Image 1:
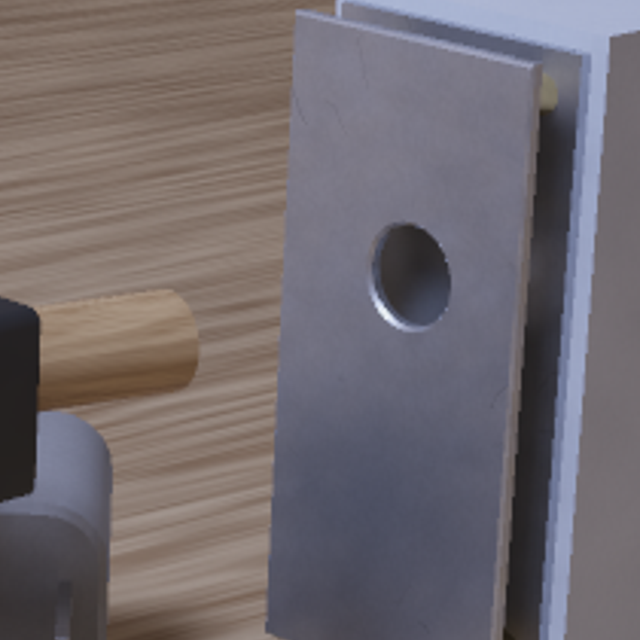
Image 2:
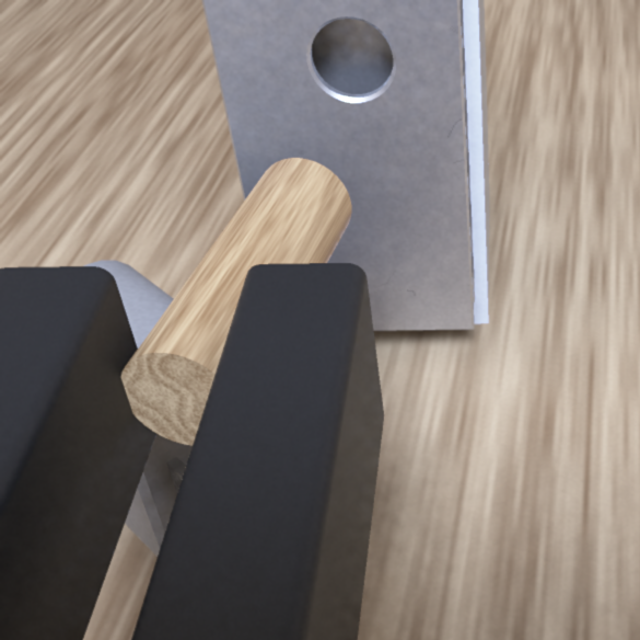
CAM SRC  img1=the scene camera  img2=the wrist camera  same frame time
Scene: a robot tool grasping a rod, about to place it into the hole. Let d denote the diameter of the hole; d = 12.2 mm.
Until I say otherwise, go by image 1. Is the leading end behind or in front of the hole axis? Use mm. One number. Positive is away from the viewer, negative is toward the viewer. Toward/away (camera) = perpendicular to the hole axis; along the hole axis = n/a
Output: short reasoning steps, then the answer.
Image 1: leading end at (169, 340), hole at (408, 277)
Image 2: leading end at (305, 201), hole at (351, 60)
Let g be the gap along the axis, d the offset away from image 1's camera, and s the offset downward in image 1
s ≈ 0.2 mm
In image 1 it looks 27.2 mm out along the axis: 0.68 g + 0.73 d = 27.2
In image 2 it looks -1.3 mm across the axis (right is positive): -0.73 d + 0.68 s = -1.3
Solving: g = 37.9 mm, d = 2.0 mm
Final answer: 2.0
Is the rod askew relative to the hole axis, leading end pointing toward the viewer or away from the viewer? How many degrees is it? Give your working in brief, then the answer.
If it were straight, the rod would be seen about 47° from end-on
It's seen about 56° from end-on
Its tail end leans 56 - 47 = 9° away from the viewer, so its leading end points toward the viewer
Final answer: Toward, 9°
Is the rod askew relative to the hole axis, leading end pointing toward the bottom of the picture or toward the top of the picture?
Down
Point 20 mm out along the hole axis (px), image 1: (290, 307)
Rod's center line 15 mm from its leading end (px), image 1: (56, 356)
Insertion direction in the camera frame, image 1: [0.75, -0.20, 0.63]
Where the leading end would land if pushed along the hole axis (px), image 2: (340, 67)
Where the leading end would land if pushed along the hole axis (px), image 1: (396, 282)
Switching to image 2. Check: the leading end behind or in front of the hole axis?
Behind
